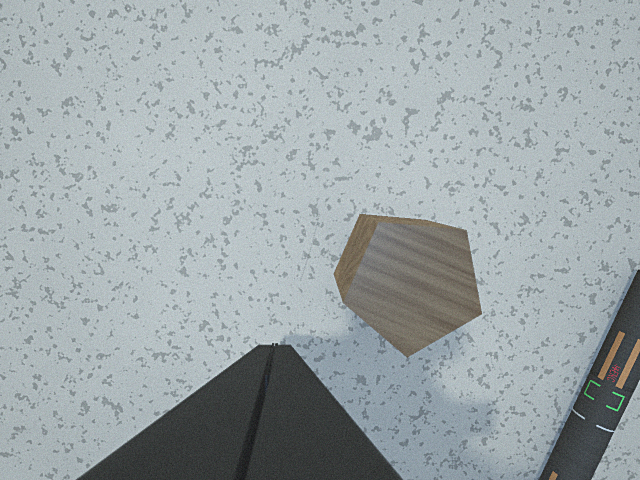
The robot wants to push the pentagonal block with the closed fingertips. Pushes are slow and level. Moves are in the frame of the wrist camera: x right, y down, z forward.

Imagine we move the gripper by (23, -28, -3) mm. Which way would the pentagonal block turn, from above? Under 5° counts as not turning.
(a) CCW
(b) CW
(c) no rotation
b

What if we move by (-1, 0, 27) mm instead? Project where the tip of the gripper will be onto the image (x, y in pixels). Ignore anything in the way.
(280, 340)

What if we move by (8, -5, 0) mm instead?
(298, 346)
